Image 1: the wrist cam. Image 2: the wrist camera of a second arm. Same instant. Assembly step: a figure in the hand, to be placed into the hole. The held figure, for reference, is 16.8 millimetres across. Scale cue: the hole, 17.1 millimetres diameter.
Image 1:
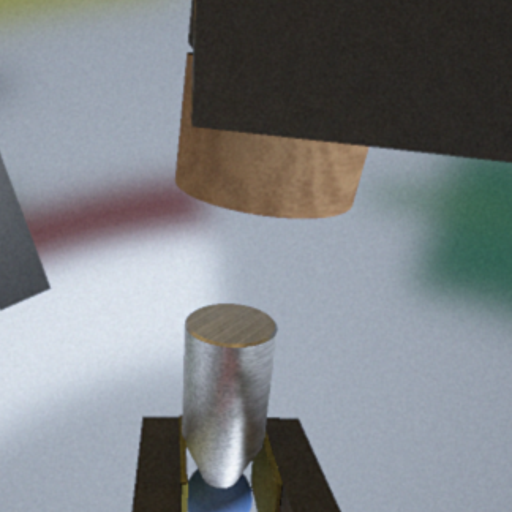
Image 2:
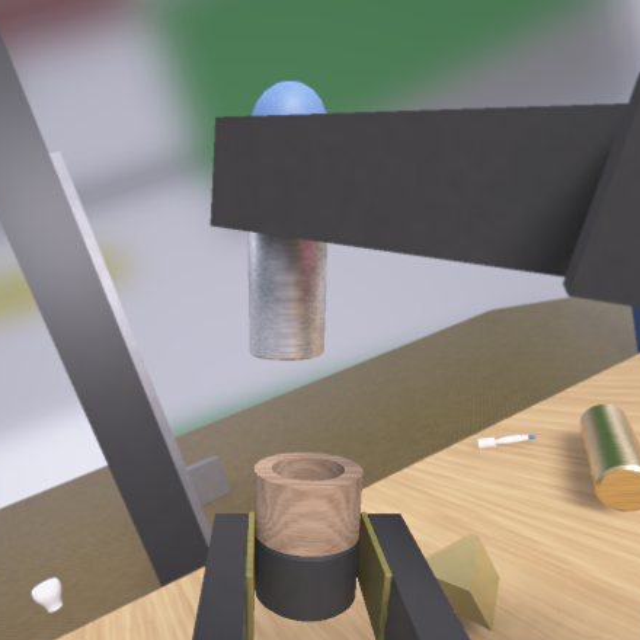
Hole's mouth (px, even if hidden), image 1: (262, 188)
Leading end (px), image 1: (230, 322)
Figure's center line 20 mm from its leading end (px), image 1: (224, 410)
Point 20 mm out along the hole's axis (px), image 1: (240, 310)
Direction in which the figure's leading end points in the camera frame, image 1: [0.01, -0.88, -0.48]
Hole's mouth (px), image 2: (308, 468)
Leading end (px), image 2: (286, 353)
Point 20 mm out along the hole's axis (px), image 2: (310, 383)
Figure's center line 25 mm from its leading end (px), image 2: (287, 234)
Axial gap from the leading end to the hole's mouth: 26 mm
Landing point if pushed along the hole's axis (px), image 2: (285, 462)
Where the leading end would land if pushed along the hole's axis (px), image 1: (256, 176)

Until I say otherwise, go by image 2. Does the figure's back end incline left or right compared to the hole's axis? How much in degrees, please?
0 deg

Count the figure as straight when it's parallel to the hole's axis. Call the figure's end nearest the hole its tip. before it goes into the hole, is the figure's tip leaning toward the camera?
no

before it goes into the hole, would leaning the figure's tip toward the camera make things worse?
no

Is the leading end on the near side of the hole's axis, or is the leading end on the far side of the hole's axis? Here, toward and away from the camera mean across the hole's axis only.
Far side

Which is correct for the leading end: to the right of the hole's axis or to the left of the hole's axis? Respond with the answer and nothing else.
Left

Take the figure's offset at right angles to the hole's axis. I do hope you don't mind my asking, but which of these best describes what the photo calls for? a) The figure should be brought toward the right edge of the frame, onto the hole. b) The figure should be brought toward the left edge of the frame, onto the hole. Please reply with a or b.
a

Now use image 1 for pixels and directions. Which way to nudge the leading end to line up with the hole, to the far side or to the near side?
Near side

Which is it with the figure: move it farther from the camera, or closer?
Move it closer to the camera, 6 mm.
